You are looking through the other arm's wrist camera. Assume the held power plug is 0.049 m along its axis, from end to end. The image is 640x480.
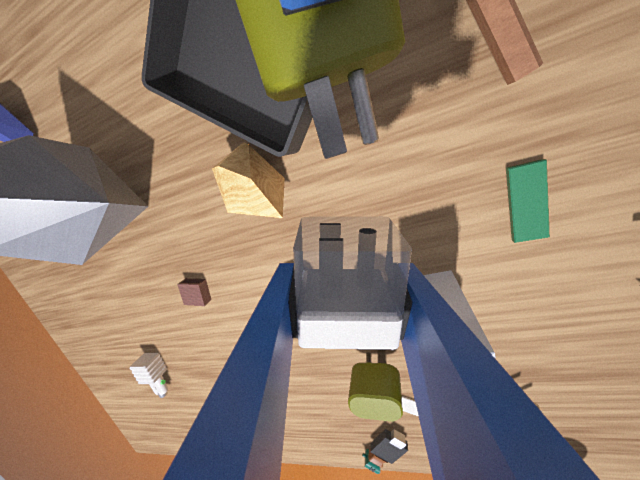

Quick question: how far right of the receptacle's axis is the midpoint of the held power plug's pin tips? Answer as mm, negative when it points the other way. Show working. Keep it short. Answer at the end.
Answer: Tip at [351, 149], receptacle at [347, 231]
Gap along the axis ≈ 22.5 mm
Pushed straight in, it lands at [349, 222]
Its miss has a component of 1.1 px right
Scale that way ≈ 3.25 px/mm
Offset = 1.1 / 3.25 = 0.3 mm
Final answer: +0.3
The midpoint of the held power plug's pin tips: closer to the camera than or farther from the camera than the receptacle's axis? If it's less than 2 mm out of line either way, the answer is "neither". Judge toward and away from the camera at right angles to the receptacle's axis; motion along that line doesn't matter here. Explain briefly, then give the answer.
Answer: Tip at [351, 149], receptacle at [347, 231]
Gap along the axis ≈ 22.5 mm
Pushed straight in, it lands at [349, 222]
Its miss has a component of 8.4 px farther from the camera
Scale that way ≈ 1.12 px/mm
Offset = 8.4 / 1.12 = 7.5 mm
Final answer: Farther
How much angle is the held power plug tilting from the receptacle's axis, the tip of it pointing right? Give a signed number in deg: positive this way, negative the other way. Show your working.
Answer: Tip at [351, 149]
30 mm back along its center line: [322, 30]
If it were straight, that would be at [355, 21]
The difference has a component of 33.6 px left
At about 4.01 px/mm, that's 33.6 / 4.01 = 8.4 mm
Its back end leans asin(8.4 / 30) = 16° that way, so its tip points right
Final answer: +16
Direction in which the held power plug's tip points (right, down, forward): [0.29, 0.90, 0.31]
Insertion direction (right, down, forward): [0.02, 0.93, 0.37]
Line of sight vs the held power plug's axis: 87°
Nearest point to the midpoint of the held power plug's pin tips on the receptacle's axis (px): [350, 151]
